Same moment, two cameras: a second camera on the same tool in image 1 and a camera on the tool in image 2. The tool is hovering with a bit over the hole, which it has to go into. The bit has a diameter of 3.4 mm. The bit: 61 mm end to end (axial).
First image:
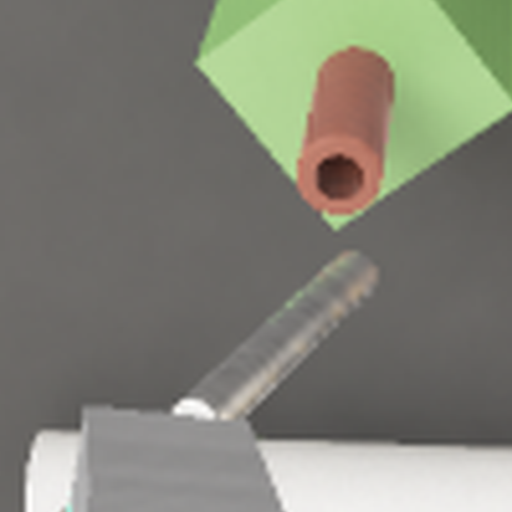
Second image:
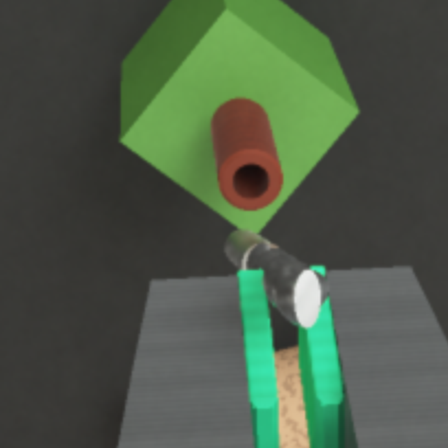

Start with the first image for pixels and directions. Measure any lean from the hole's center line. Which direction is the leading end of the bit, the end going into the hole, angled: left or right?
right

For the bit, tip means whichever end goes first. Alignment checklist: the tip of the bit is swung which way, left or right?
right

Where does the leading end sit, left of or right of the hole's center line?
Right

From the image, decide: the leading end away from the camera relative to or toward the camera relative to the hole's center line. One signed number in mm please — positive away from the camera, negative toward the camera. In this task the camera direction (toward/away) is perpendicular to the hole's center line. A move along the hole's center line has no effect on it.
1.7

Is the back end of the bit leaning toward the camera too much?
Yes

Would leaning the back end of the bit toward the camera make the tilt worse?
Yes
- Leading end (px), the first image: (356, 272)
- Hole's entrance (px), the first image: (338, 177)
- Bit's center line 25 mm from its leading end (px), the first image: (210, 411)
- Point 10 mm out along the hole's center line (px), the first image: (328, 235)
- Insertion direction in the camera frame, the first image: [0.14, -0.51, 0.85]
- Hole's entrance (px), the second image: (251, 181)
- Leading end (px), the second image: (242, 247)
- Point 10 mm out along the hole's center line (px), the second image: (257, 215)
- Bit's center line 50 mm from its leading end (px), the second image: (290, 285)
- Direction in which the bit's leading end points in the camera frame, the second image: [-0.09, -0.05, 0.99]
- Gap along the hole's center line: 11.7 mm
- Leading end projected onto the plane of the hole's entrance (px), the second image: (235, 205)
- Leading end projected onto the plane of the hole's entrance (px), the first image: (366, 203)

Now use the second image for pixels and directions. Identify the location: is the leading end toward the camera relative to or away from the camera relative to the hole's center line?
Away

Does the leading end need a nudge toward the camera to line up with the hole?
Yes
